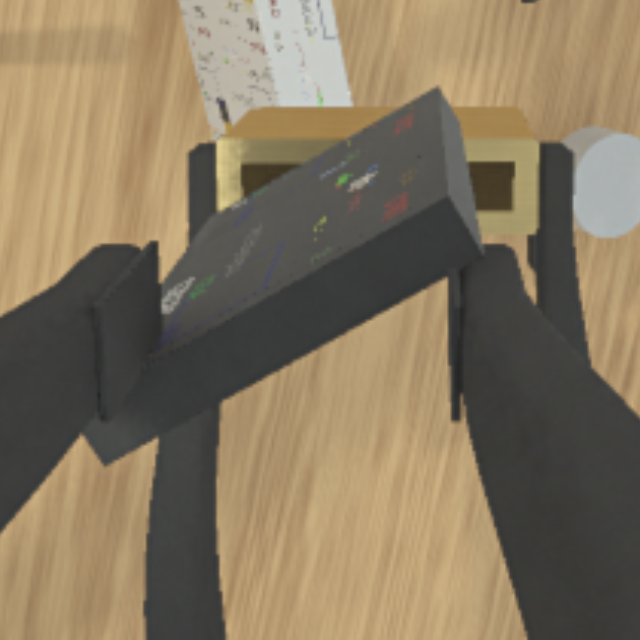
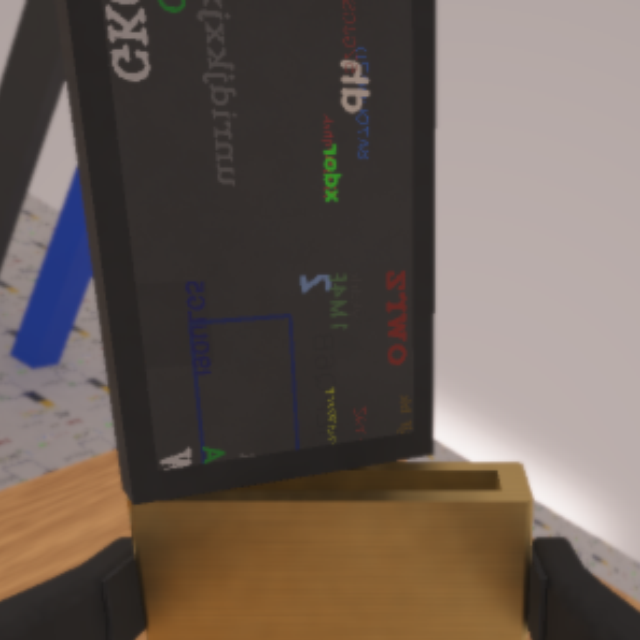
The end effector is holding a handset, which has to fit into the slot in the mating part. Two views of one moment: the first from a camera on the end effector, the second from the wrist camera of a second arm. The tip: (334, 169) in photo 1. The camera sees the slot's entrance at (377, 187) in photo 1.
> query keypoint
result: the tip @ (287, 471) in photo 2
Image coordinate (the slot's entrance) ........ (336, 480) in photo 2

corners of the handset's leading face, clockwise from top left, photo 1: (210, 216), (438, 85), (459, 122), (232, 251)
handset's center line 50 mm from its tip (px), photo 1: (311, 230)
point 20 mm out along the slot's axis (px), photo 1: (373, 210)
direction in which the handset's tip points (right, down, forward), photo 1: [0.00, -0.23, 0.97]
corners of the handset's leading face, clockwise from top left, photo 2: (122, 489), (411, 443), (433, 455), (133, 505)
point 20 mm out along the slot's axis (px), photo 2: (330, 361)
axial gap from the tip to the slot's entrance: 0 mm
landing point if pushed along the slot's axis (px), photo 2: (287, 473)
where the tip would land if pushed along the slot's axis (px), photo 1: (334, 169)
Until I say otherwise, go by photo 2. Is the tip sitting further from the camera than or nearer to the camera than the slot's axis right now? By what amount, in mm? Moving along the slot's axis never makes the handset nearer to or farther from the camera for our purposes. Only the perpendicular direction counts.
further, 5 mm
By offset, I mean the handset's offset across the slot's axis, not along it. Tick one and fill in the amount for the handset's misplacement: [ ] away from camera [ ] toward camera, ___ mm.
Away from camera, 5 mm
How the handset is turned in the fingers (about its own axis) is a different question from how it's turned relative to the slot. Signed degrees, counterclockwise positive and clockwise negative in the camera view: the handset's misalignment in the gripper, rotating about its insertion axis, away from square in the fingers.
30°
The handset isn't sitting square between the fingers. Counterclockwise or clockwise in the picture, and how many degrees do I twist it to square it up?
Clockwise, 30°
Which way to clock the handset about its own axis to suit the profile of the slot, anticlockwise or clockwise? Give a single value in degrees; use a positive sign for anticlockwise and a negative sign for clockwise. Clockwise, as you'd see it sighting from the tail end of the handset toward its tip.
-30
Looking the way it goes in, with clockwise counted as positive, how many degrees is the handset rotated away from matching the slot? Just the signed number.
-30
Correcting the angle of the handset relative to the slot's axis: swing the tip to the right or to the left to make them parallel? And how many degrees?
0 degrees
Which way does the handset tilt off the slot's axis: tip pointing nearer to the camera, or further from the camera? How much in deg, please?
0 degrees
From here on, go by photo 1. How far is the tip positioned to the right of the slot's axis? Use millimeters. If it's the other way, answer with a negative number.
-9
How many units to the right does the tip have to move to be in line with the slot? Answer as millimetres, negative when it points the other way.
9
